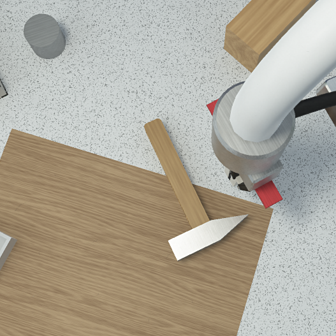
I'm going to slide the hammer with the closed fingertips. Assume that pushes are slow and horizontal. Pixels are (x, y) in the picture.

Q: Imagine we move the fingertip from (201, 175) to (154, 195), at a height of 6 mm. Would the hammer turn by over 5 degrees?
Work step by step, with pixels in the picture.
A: In the picture, it goes mostly left.
The center of mass is at (200, 231).
The push's line passes above the center of mass.
Pushing left, above the center of mass, turns it counterclockwise.
Answer: Yes
